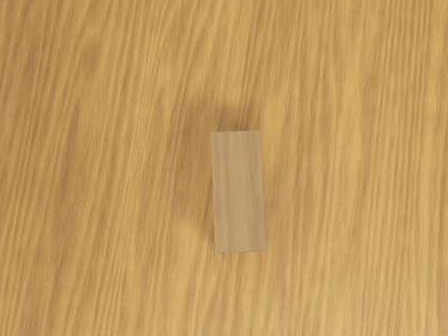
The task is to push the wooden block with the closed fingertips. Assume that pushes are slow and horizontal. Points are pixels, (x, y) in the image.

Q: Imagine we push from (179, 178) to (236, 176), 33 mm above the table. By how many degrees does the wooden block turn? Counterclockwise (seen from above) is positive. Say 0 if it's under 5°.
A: -32

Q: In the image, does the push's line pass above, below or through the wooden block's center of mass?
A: Above it

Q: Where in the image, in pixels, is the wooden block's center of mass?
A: (238, 194)
